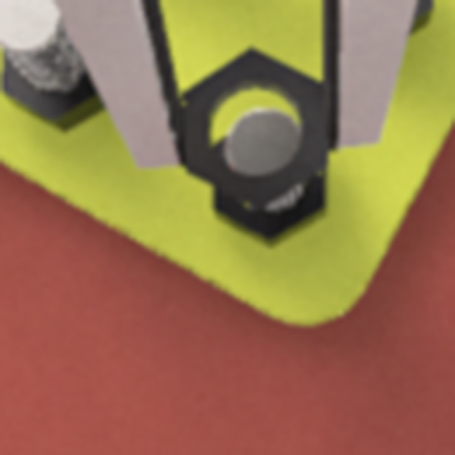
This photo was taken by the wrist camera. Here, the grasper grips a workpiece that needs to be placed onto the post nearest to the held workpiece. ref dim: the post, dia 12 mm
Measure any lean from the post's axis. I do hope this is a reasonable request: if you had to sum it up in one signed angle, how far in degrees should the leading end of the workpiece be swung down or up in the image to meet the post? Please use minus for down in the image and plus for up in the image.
-9°
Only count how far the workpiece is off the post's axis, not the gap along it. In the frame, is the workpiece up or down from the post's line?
It's up from the line in the frame.
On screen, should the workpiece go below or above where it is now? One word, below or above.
below
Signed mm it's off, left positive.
1 mm
